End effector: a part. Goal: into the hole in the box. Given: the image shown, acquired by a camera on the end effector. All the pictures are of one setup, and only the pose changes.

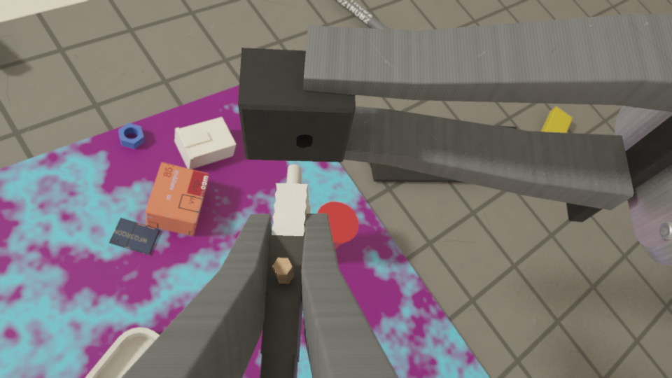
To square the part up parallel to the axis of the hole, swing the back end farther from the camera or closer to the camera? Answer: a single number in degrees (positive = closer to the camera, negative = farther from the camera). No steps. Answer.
-4
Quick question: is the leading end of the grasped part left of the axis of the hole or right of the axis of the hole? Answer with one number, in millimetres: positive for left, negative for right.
+2.2
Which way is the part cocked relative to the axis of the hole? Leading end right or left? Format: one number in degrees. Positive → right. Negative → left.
+3
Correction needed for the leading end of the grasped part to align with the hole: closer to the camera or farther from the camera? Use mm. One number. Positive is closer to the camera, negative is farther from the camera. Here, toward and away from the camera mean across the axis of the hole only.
0.0
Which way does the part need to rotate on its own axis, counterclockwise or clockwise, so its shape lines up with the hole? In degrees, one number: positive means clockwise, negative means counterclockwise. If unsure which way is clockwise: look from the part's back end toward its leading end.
+5
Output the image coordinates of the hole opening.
(304, 141)
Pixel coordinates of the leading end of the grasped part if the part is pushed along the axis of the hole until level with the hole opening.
(295, 141)
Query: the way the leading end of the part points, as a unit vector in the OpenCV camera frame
[0.03, -0.89, 0.46]

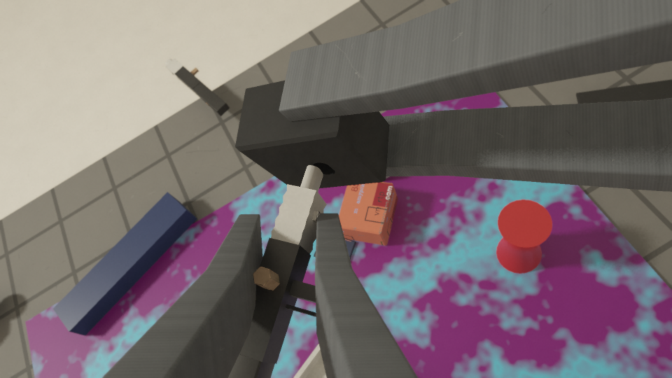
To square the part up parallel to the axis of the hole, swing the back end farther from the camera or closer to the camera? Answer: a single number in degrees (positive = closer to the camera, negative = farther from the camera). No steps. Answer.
+5
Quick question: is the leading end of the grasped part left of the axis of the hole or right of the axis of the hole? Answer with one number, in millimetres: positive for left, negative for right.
+1.9
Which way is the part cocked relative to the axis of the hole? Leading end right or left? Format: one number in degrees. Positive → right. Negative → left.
+11
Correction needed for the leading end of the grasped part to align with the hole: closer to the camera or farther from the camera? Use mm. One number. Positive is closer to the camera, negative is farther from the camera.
+0.3
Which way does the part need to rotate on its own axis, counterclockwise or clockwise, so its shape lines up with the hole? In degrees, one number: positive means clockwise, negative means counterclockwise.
-14
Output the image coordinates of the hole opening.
(324, 168)
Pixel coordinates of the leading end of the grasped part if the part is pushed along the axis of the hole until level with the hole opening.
(315, 168)
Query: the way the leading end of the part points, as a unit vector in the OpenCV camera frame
[0.28, -0.92, 0.28]

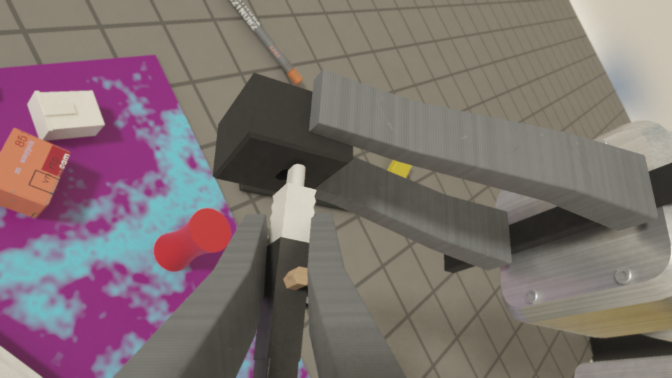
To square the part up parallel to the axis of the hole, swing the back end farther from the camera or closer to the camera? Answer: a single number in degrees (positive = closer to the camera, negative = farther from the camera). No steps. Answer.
+1
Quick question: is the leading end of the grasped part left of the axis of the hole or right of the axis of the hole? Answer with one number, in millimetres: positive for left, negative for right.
-2.6
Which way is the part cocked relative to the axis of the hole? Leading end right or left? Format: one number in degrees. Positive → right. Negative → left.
+3
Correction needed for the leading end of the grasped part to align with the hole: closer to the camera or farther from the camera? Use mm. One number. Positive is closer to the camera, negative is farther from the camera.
-6.1
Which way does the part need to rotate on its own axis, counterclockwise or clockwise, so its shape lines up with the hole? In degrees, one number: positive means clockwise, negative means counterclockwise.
+3
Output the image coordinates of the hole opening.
(285, 175)
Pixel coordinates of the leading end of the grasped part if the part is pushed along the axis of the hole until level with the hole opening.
(296, 164)
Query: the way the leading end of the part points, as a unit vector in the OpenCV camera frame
[0.07, -0.92, 0.39]

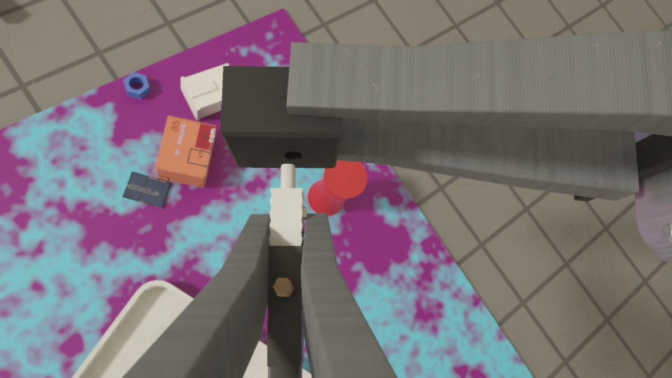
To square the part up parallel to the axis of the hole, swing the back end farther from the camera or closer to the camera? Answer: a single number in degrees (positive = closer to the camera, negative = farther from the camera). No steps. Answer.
0
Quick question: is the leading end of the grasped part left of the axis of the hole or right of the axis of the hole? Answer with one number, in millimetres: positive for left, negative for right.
+1.1
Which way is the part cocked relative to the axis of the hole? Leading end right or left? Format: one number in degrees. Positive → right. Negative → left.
0
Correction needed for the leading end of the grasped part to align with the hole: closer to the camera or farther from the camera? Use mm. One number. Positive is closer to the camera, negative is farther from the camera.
-4.1
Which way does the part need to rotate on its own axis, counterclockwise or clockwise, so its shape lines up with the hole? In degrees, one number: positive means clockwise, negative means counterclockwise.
+2
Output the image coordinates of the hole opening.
(293, 155)
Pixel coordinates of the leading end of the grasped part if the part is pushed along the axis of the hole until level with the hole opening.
(288, 150)
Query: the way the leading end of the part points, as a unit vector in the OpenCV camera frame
[-0.01, -0.98, 0.22]

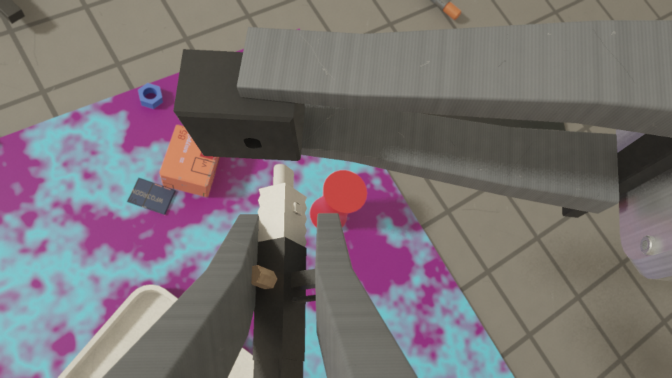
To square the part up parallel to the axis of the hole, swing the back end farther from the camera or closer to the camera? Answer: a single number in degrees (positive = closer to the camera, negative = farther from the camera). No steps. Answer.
-7
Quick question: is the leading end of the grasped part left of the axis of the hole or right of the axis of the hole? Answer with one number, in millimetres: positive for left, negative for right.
-7.9
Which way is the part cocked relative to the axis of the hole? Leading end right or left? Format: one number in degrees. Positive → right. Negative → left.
-3
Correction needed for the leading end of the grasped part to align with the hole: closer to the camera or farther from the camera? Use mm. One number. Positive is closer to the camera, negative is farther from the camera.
-1.6
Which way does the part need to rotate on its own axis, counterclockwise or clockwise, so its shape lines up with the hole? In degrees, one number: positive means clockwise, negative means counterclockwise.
+28
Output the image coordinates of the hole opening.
(252, 143)
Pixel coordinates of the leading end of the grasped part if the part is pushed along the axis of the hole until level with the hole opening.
(286, 144)
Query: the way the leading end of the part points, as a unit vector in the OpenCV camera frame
[-0.02, -0.92, 0.39]

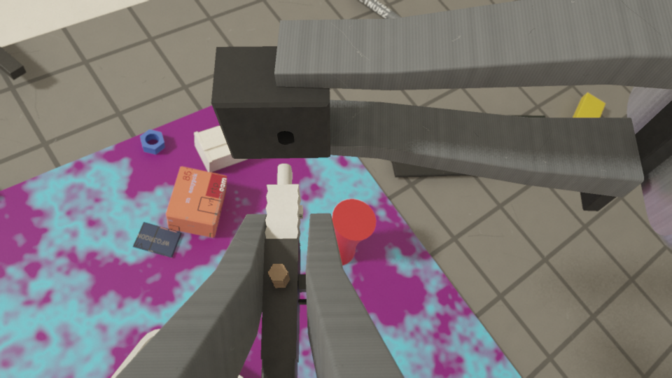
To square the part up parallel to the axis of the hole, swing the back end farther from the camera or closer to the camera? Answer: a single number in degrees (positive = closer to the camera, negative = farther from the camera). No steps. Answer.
0
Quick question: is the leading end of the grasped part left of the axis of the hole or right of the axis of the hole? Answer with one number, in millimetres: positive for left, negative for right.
0.0
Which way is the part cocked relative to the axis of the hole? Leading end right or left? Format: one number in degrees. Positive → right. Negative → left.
0
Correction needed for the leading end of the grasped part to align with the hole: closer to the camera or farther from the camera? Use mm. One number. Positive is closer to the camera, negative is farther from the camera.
0.0
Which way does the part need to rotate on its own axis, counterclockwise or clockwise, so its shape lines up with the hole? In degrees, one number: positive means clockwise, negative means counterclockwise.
0
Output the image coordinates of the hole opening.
(285, 138)
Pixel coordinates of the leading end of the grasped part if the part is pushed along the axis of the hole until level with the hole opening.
(285, 138)
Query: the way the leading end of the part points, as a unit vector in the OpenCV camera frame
[-0.02, -0.92, 0.39]

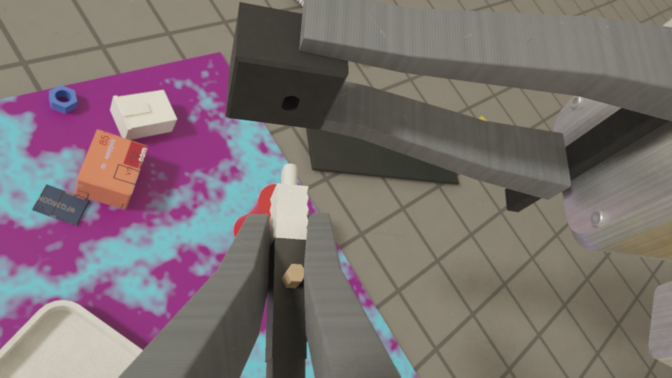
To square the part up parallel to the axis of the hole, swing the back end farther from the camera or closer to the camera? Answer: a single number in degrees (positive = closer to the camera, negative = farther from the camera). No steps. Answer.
0
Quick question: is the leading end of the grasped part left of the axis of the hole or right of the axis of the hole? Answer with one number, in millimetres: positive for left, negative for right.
0.0
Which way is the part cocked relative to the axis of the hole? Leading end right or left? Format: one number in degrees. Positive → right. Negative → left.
0
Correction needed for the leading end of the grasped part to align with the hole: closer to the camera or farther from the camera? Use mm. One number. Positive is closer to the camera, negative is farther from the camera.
+0.2
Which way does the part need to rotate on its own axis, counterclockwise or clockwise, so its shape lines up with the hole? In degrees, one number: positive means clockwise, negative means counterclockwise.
0
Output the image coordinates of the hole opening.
(290, 103)
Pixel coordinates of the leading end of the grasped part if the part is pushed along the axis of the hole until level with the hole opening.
(290, 104)
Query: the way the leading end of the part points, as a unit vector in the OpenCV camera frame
[-0.02, -0.92, 0.39]
